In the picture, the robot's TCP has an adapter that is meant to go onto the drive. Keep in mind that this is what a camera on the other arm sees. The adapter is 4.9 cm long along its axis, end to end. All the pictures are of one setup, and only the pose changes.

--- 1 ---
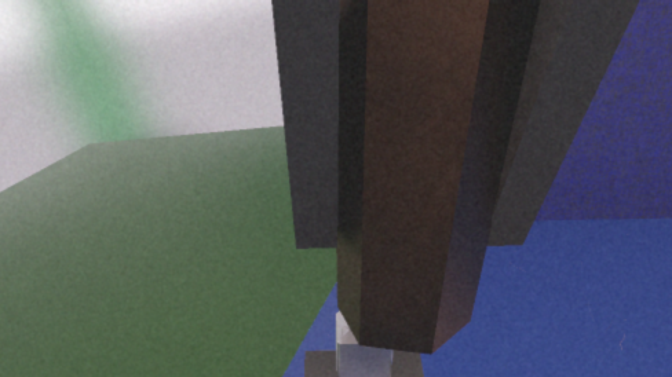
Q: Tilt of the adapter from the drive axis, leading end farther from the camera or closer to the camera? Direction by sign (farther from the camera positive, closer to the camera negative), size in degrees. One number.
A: 2.5

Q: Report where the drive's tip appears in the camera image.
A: (364,317)

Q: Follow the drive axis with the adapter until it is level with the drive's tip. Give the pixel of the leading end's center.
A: (400,328)

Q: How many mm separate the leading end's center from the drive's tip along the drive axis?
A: 3 mm

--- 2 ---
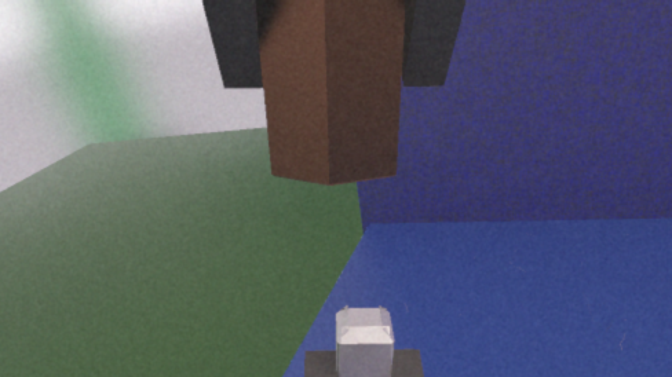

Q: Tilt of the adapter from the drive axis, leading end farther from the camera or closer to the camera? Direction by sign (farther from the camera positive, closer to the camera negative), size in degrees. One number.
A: -4.5

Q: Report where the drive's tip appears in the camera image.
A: (364,317)

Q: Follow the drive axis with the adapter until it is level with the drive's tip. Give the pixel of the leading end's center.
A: (337,286)

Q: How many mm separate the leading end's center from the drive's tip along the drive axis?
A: 21 mm

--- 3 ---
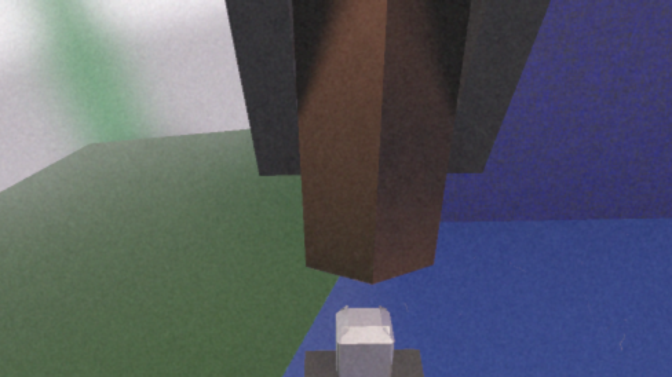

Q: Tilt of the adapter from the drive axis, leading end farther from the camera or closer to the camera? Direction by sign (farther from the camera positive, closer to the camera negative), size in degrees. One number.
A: 0.0

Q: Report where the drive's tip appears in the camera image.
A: (364,317)

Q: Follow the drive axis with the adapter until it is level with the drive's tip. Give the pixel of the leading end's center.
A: (364,317)

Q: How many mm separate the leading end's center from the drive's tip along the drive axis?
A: 12 mm

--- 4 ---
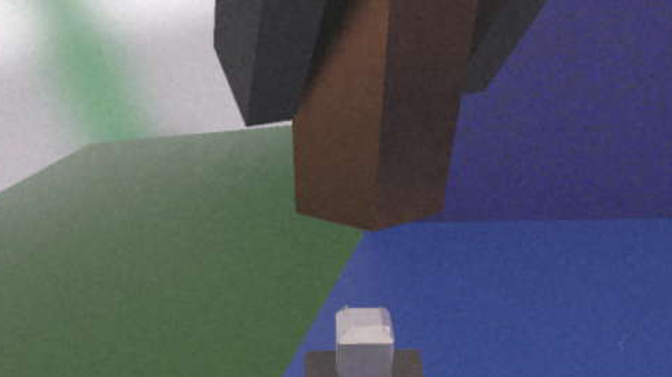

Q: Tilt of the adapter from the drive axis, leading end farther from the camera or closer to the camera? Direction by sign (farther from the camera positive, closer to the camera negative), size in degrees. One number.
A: 1.1

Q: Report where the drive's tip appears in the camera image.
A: (364,317)

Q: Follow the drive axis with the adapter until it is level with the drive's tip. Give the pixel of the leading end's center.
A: (360,329)

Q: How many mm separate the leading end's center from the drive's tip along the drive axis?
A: 21 mm

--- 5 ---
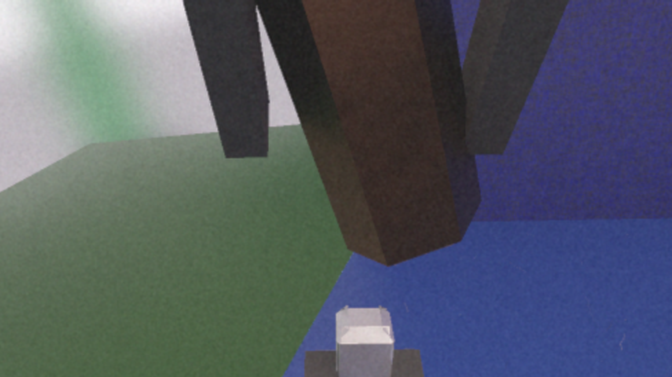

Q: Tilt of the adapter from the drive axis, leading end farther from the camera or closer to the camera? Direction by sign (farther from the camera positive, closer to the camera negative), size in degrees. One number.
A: 4.2

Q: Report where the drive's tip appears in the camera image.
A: (364,317)

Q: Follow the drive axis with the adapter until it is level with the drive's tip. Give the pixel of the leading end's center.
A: (405,305)

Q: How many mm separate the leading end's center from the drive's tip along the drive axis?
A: 14 mm
